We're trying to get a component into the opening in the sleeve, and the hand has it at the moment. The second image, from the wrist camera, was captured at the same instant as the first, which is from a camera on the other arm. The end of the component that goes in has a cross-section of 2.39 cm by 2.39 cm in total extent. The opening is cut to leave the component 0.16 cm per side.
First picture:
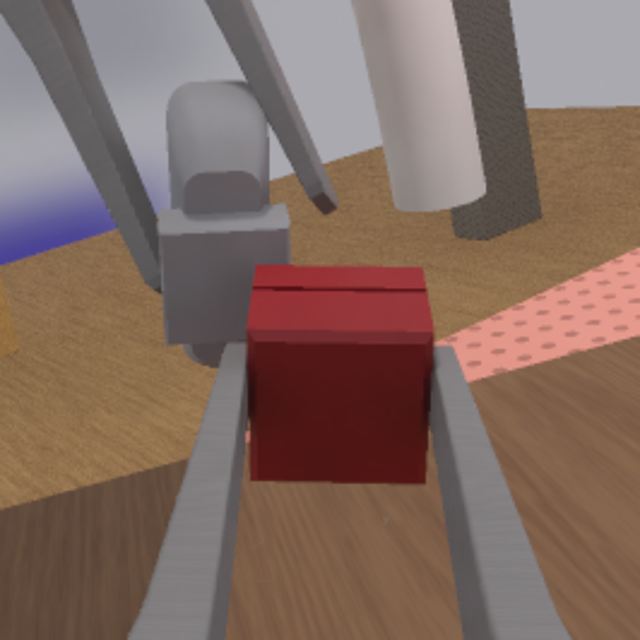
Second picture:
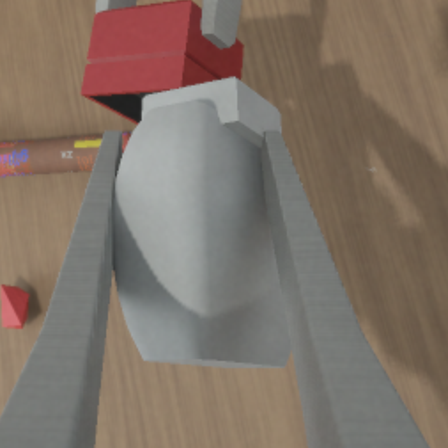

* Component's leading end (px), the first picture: (226, 288)
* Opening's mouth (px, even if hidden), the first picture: (337, 338)
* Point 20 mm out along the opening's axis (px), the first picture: (336, 286)
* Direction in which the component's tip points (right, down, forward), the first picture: [0.10, 0.38, -0.92]
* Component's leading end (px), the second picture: (212, 101)
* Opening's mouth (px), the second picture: (160, 110)
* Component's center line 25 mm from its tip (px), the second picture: (215, 210)
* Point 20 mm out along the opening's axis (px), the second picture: (150, 187)
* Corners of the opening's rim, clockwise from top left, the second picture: (87, 96), (178, 90), (230, 123), (144, 126)
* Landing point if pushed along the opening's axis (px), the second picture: (213, 94)
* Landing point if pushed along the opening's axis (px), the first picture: (226, 292)
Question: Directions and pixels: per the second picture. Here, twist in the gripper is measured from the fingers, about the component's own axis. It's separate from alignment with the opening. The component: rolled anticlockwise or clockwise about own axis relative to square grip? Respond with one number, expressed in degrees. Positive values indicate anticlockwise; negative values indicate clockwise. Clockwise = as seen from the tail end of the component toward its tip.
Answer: 30
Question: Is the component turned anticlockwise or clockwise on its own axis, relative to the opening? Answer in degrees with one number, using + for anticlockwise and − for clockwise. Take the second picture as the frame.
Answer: 0
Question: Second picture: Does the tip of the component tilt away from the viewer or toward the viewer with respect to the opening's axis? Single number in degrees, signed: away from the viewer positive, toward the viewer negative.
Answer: 4
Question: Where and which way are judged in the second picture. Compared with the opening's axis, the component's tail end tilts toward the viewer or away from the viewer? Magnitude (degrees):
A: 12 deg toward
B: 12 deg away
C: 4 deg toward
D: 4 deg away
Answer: C
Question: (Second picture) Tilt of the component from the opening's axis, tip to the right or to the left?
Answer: Left
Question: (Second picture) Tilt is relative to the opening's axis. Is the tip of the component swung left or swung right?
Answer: It's swung left.
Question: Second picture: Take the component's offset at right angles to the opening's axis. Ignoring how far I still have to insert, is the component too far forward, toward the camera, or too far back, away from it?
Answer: It's too far forward.
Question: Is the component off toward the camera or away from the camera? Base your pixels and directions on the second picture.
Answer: toward the camera
